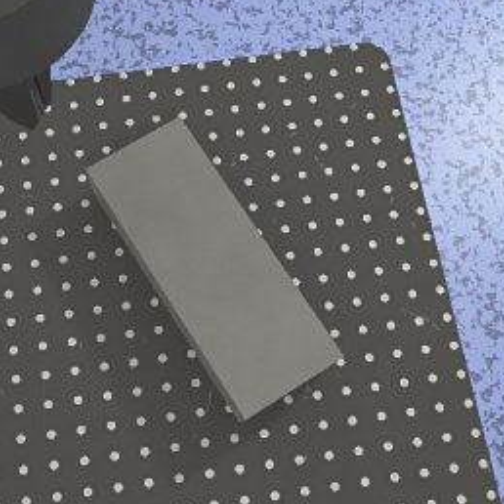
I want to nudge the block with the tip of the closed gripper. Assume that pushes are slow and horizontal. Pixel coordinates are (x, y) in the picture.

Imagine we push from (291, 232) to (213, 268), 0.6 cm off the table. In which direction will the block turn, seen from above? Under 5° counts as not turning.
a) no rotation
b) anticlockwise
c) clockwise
a
